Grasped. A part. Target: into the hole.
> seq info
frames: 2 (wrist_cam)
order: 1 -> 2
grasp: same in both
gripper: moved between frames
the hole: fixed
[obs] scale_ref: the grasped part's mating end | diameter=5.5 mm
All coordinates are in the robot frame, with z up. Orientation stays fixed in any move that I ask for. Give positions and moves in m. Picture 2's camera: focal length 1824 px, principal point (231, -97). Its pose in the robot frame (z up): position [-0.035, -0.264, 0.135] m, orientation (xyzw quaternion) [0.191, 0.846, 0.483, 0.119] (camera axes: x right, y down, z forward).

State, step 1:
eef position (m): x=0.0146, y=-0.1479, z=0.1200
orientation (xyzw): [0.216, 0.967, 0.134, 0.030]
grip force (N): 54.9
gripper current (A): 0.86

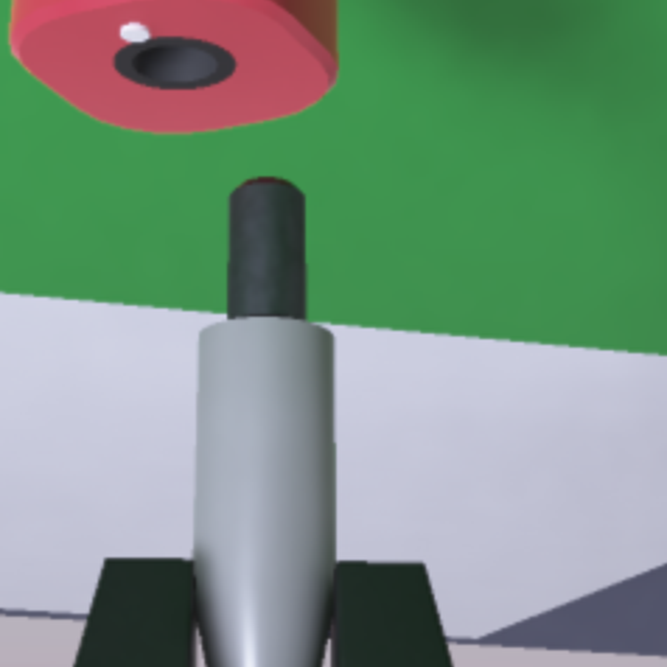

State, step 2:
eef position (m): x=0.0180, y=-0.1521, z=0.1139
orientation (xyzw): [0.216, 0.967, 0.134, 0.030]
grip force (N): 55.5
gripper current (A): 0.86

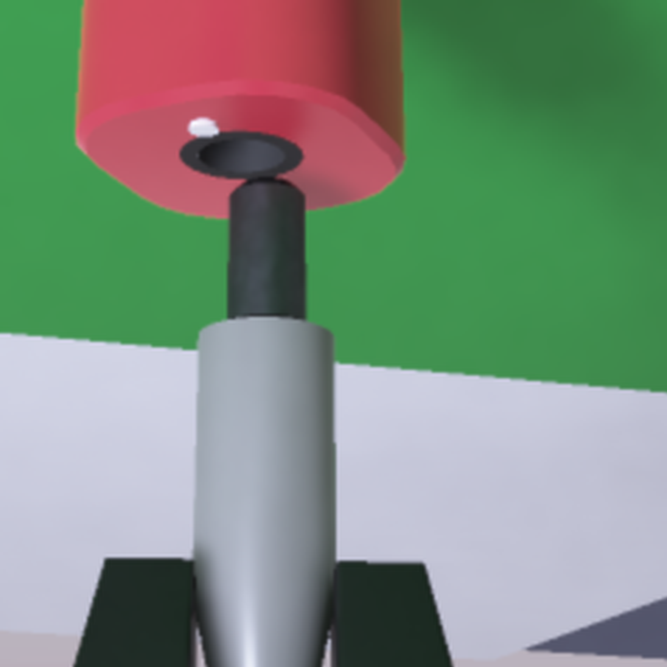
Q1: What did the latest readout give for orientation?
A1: [0.216, 0.967, 0.134, 0.030]

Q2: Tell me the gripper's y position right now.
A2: -0.1521

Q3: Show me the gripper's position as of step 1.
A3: x=0.0146, y=-0.1479, z=0.1200
